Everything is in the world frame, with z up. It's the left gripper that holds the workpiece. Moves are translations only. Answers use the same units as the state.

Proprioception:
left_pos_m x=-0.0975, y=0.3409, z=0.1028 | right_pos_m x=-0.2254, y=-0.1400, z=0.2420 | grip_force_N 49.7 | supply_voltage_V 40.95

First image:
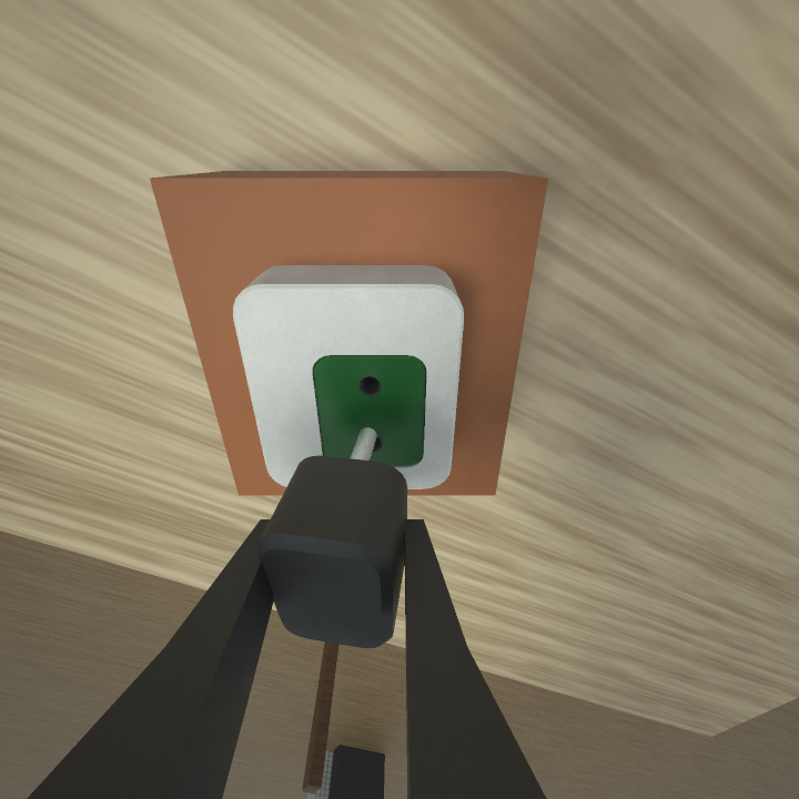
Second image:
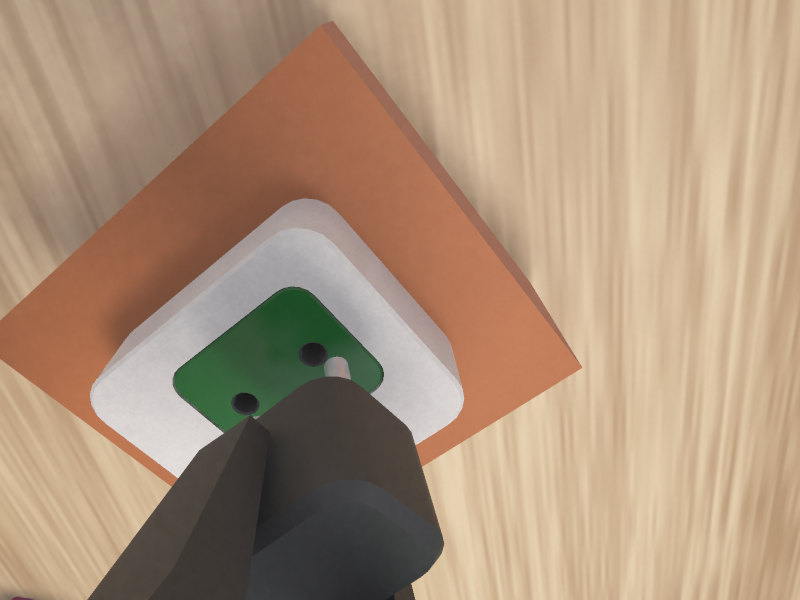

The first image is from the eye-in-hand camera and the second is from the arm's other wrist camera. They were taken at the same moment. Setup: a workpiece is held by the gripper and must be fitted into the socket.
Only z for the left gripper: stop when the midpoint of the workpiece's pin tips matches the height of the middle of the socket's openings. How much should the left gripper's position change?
x=0.0000, y=0.0000, z=-0.0112
